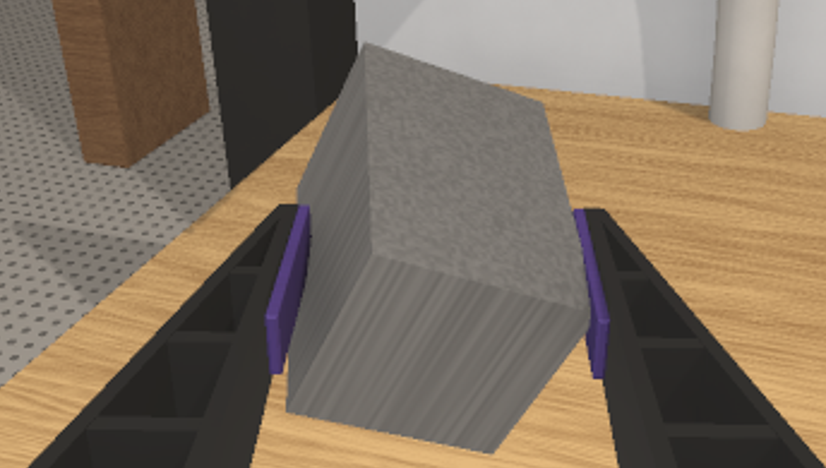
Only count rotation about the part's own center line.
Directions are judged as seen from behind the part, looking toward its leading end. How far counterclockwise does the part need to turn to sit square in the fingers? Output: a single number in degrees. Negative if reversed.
+24.0
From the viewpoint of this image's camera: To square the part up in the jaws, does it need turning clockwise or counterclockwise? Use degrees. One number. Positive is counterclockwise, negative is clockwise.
+24.0
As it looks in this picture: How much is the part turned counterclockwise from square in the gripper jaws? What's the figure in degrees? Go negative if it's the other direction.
-24.0
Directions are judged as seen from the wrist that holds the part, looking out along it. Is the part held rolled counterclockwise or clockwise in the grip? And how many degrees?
24.0° clockwise
